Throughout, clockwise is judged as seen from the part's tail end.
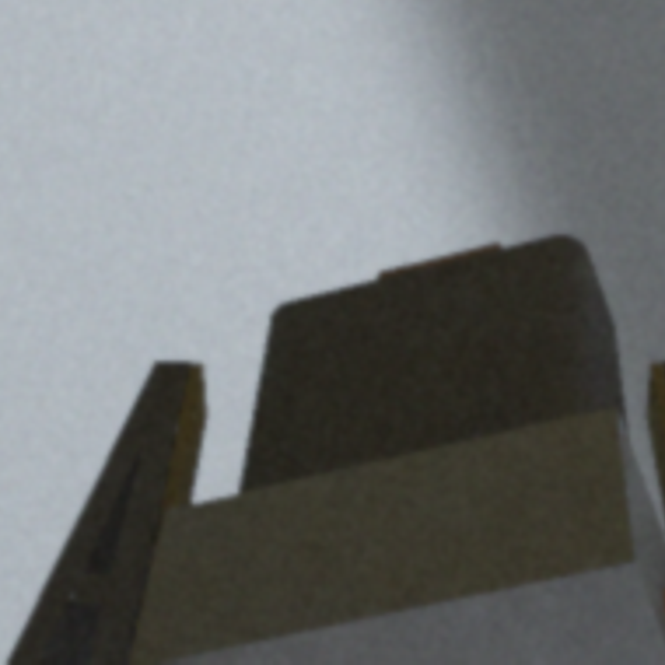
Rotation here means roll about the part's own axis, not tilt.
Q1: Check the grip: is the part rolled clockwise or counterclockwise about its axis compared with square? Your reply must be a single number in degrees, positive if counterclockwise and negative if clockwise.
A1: 19
